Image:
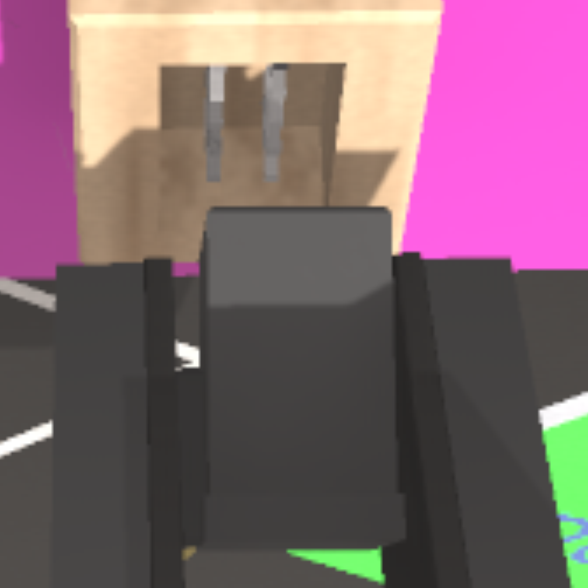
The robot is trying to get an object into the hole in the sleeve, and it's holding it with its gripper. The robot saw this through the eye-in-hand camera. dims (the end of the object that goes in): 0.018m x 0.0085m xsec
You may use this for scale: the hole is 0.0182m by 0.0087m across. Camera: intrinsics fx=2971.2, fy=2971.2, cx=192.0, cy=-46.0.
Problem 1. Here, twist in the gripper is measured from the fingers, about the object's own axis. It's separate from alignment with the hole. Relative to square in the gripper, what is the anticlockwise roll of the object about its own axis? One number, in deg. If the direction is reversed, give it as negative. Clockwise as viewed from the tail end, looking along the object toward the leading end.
0
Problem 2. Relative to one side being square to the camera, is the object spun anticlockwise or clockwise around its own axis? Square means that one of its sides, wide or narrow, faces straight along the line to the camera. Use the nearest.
Clockwise
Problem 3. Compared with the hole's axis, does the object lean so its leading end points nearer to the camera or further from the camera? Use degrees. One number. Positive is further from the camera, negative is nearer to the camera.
-18
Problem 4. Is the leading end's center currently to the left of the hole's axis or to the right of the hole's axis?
Right
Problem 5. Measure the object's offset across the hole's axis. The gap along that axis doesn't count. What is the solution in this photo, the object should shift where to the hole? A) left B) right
A
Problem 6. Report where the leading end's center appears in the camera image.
(289, 230)
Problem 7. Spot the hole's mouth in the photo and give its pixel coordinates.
(247, 152)
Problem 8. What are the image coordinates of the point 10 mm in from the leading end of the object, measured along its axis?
(292, 436)
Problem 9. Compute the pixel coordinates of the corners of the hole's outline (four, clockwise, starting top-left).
(160, 65), (346, 62), (325, 230), (158, 232)
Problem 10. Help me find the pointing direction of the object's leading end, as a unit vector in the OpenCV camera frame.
[-0.01, -0.98, 0.22]
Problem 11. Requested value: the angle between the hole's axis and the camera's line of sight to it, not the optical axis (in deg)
63
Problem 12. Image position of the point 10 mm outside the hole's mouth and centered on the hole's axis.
(254, 339)
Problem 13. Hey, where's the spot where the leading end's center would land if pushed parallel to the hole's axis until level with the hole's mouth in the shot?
(286, 160)
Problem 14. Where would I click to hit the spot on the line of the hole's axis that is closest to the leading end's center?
(249, 222)
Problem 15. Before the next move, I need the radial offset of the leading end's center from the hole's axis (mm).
2.2
